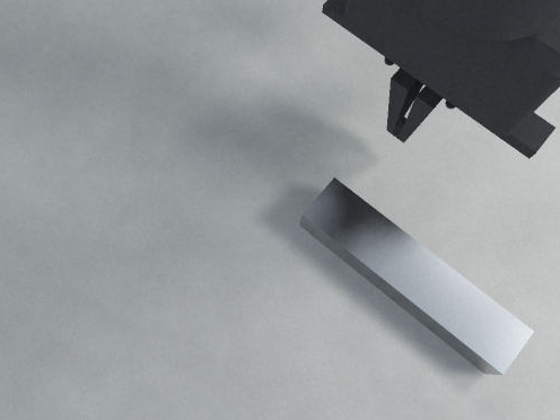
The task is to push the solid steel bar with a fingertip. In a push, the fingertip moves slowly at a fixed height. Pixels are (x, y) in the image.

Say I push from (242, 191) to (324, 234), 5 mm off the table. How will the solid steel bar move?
It slides along with almost no turn.
